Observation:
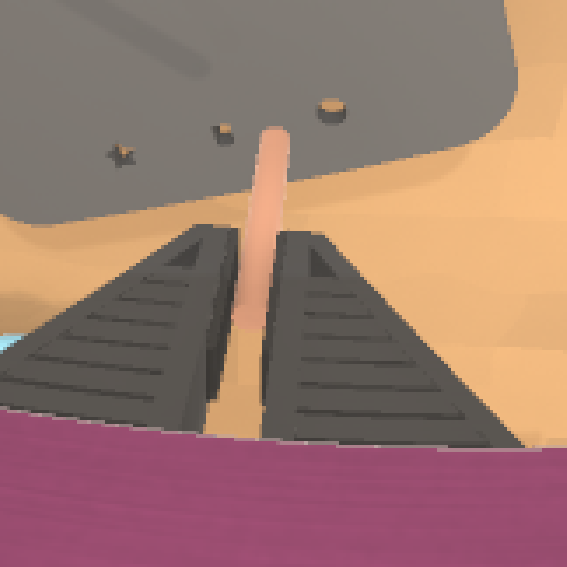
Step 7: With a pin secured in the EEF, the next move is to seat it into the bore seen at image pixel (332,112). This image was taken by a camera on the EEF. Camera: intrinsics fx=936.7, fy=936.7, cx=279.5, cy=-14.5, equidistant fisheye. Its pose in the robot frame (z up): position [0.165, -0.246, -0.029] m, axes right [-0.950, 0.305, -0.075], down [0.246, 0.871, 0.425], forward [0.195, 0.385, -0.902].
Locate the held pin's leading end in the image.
[275, 139]

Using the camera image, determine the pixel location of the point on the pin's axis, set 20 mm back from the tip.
[262, 233]

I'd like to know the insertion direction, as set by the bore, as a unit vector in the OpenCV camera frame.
[0.07, -0.43, 0.90]

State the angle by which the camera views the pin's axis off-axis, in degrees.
33°

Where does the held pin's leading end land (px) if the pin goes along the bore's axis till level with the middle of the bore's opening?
[279, 112]

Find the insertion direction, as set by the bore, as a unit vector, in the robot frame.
[0.00, 0.00, -1.00]

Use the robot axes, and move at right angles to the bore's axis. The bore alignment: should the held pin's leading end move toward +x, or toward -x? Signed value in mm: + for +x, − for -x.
-7.1

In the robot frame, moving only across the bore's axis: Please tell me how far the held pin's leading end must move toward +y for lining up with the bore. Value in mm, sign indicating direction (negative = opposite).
1.8

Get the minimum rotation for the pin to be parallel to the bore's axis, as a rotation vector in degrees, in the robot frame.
[-1, 1, 0]

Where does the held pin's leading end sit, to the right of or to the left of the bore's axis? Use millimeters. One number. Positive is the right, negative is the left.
-7.3

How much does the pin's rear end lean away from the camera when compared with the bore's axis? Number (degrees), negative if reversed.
-1
